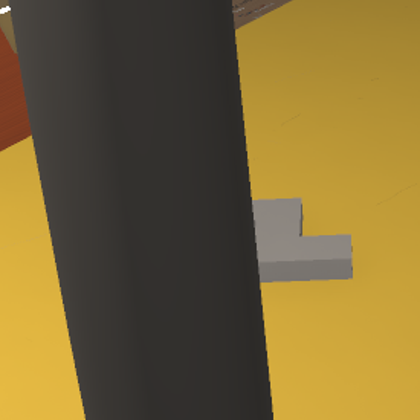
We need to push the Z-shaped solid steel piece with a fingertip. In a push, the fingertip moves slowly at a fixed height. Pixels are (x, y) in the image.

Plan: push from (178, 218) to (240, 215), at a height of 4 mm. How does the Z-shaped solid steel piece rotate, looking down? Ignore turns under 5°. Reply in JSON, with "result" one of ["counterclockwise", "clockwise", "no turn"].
{"result": "clockwise"}
